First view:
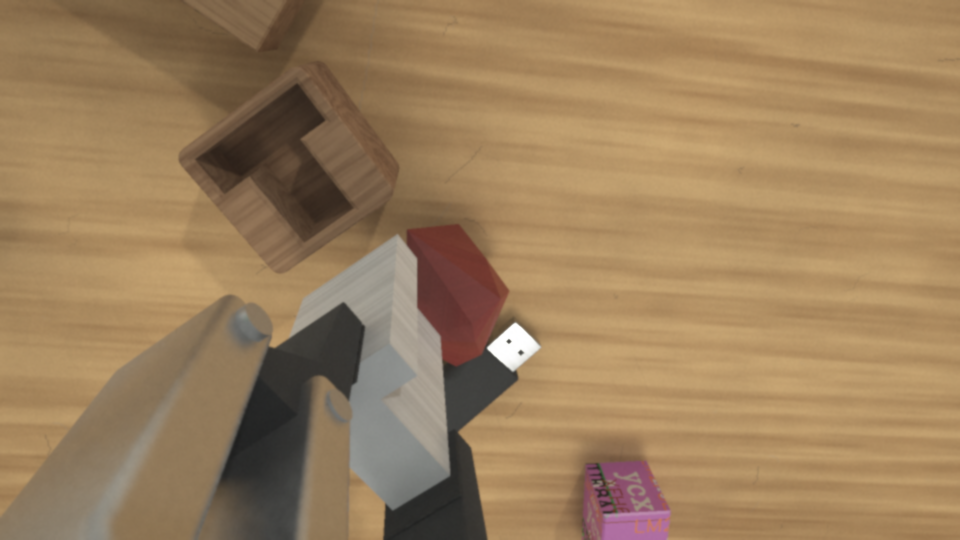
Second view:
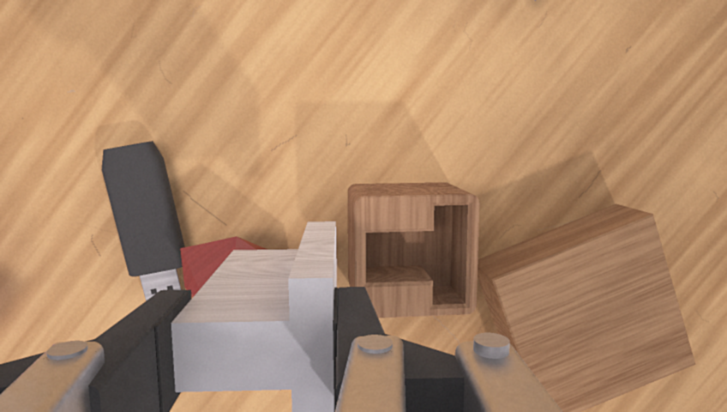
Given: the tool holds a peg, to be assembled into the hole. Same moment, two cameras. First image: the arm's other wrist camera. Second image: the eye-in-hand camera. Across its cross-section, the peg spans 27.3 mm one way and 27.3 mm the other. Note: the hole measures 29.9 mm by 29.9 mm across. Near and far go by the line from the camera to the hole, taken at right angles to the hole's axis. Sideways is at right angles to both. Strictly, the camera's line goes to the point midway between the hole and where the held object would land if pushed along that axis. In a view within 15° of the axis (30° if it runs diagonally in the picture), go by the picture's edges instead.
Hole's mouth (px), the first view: (287, 176)
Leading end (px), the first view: (385, 309)
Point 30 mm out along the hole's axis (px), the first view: (254, 209)
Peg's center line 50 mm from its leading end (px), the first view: (373, 441)
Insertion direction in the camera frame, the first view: [-0.07, -0.34, 0.94]
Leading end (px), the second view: (285, 272)
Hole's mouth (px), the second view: (417, 257)
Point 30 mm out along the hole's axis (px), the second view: (443, 291)
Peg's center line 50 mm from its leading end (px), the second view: (254, 355)
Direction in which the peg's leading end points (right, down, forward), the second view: [-0.03, -0.15, 0.99]
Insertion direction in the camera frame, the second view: [-0.09, -0.15, 0.98]
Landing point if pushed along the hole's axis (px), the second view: (287, 263)
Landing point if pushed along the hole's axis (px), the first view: (388, 296)
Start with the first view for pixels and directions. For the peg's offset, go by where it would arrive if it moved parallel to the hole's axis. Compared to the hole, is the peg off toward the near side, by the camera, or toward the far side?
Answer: Toward the far side, 18 mm.
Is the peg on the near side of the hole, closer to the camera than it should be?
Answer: No
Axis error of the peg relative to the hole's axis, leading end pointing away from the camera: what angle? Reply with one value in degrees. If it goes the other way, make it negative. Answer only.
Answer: -2
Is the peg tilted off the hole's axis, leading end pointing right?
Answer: No
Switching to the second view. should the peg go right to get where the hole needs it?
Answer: yes
